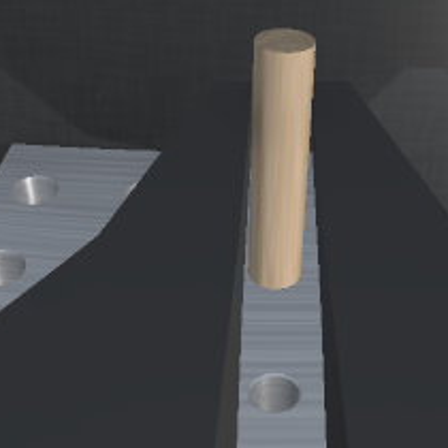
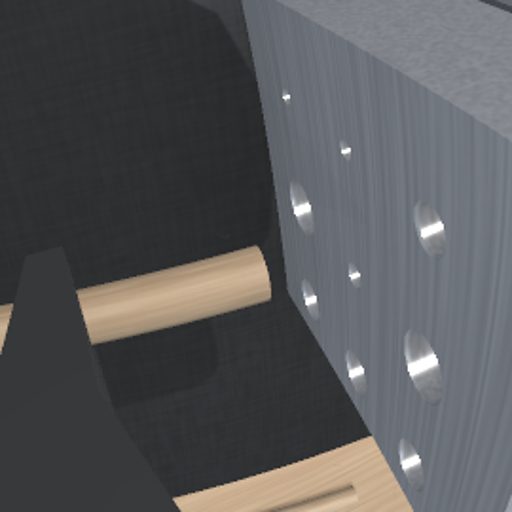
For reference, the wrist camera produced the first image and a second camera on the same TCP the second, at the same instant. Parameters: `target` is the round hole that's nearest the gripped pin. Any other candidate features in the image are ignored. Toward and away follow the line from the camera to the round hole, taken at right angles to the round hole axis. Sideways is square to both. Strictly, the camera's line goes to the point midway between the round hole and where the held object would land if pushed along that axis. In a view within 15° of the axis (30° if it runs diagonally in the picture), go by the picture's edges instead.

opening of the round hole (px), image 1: [274, 392]
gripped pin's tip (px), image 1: [274, 272]
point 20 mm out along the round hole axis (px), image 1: [274, 309]
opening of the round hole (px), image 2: [429, 230]
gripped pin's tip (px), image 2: [262, 273]
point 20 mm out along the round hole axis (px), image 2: [299, 281]
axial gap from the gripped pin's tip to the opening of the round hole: 23.8 mm
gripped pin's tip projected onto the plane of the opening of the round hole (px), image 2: [414, 215]
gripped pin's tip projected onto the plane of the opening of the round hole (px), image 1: [275, 373]
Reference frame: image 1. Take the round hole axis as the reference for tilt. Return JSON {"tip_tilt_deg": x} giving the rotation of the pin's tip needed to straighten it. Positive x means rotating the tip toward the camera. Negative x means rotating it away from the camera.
{"tip_tilt_deg": -2}
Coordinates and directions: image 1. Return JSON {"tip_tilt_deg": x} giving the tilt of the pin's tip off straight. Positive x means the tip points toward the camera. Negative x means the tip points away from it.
{"tip_tilt_deg": 2}
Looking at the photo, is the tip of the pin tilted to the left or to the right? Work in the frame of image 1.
To the left.
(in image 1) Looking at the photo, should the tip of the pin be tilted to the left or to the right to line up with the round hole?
To the right.
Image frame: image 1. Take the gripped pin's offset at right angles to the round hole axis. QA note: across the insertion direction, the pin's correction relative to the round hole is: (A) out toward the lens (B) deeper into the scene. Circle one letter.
A
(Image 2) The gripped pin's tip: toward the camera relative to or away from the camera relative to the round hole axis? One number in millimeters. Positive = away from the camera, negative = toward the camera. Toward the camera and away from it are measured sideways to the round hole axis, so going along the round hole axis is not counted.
3.3
